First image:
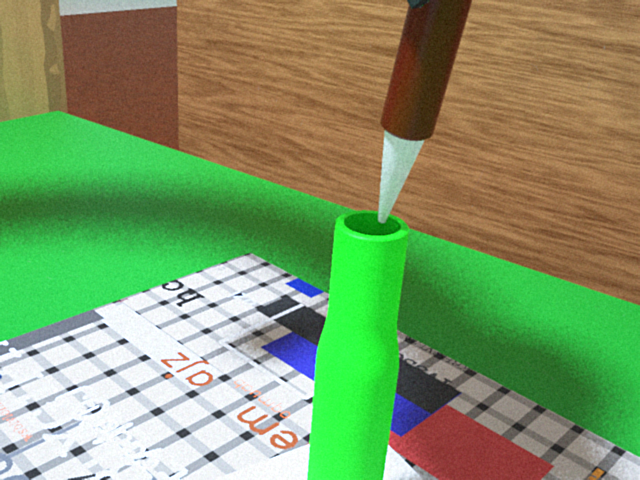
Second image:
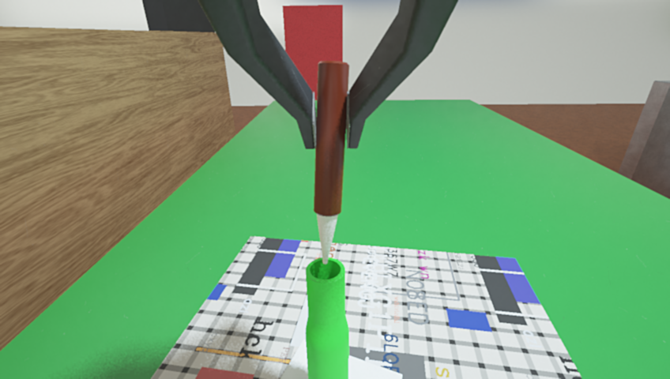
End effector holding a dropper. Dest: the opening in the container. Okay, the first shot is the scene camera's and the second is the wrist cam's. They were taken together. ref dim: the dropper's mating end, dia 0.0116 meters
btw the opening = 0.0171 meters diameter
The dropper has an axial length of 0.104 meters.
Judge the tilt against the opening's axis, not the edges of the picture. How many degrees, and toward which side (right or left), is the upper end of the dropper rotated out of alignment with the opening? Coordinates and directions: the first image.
7° to the right
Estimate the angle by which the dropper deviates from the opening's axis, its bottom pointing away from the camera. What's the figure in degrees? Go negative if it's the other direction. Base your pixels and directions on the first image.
8
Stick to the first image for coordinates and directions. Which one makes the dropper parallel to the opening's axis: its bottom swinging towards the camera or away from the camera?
Towards
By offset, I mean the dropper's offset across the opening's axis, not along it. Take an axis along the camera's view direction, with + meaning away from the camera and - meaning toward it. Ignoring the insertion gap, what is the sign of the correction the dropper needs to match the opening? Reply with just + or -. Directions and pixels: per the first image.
+
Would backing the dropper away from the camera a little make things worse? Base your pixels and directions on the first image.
No
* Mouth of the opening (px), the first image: (372, 224)
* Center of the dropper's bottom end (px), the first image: (381, 220)
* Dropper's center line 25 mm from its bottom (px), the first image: (402, 145)
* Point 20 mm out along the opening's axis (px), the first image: (379, 160)
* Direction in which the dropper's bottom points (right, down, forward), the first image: [-0.18, 0.82, 0.54]
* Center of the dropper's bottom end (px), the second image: (325, 262)
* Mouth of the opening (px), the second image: (325, 269)
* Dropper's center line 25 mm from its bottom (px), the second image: (327, 220)
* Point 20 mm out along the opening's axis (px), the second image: (324, 238)
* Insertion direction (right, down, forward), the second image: [0.01, 0.90, 0.43]
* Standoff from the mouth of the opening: 1.9 mm
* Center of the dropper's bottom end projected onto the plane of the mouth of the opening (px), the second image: (325, 265)
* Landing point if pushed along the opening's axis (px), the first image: (380, 226)
